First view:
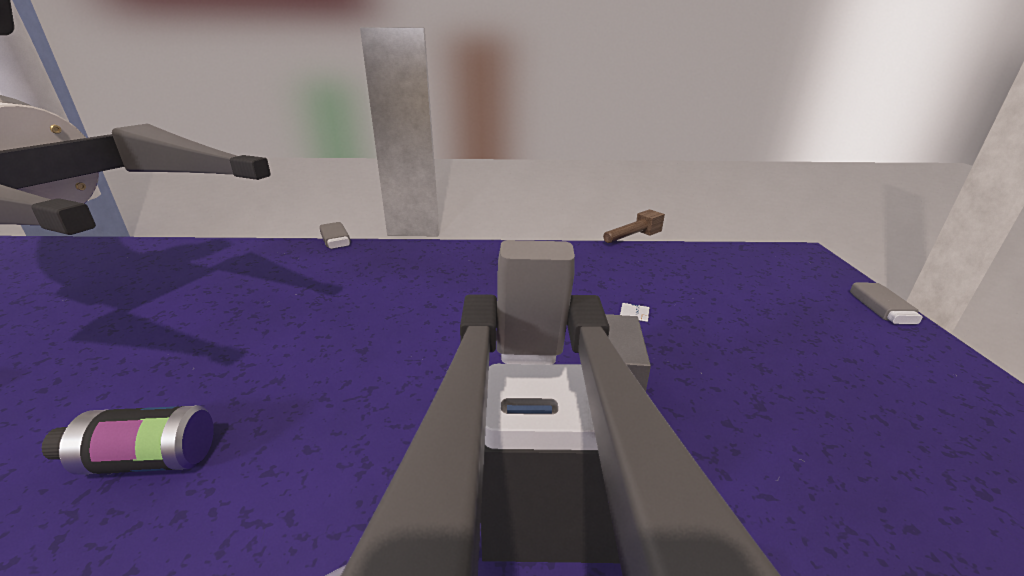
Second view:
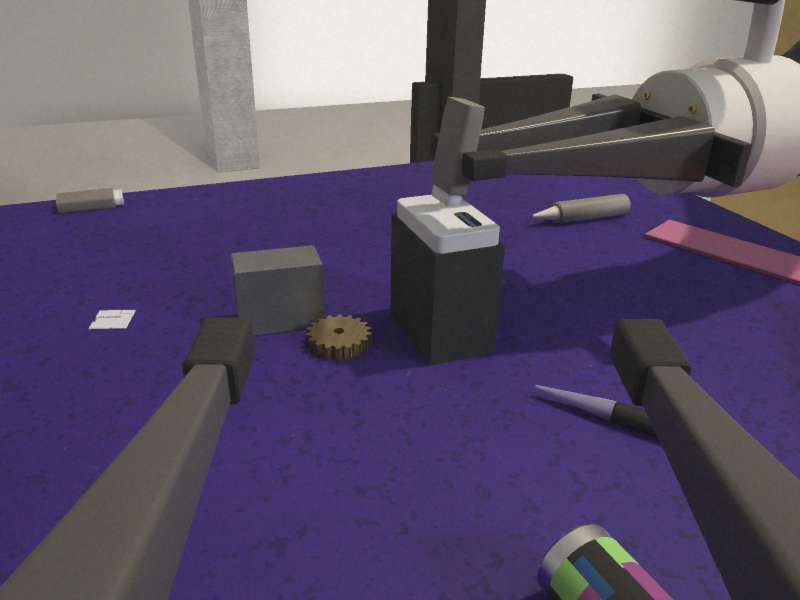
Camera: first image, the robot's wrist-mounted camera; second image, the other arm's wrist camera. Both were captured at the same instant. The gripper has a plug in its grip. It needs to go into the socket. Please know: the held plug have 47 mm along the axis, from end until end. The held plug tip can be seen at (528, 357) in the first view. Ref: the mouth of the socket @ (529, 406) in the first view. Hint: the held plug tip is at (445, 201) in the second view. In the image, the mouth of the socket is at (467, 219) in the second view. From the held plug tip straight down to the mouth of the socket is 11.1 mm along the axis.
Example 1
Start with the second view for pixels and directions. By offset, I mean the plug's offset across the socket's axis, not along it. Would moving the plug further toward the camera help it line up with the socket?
No
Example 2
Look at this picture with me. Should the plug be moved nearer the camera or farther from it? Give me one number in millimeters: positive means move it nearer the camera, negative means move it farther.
-6.4 mm
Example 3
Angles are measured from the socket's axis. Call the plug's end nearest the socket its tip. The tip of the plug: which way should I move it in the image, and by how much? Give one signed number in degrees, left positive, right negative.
-9°
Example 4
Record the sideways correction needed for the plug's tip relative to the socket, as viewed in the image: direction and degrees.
Right, 9°
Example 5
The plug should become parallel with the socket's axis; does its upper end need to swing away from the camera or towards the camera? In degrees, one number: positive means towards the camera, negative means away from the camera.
6
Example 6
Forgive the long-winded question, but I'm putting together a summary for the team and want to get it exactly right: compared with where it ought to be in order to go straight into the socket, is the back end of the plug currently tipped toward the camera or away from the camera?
Away
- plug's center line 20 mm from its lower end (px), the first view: (531, 316)
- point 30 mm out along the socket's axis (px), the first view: (532, 335)
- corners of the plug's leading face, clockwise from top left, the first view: (501, 348), (554, 349), (556, 365), (501, 364)
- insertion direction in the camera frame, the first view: [-0.01, 0.88, 0.48]
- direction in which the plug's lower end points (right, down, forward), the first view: [-0.03, 0.78, 0.63]
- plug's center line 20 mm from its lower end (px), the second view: (453, 160)
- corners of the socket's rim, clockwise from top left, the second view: (451, 213), (465, 211), (484, 225), (469, 227)
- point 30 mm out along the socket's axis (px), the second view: (471, 160)
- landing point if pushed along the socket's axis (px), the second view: (443, 222)
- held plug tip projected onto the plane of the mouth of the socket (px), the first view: (527, 380)
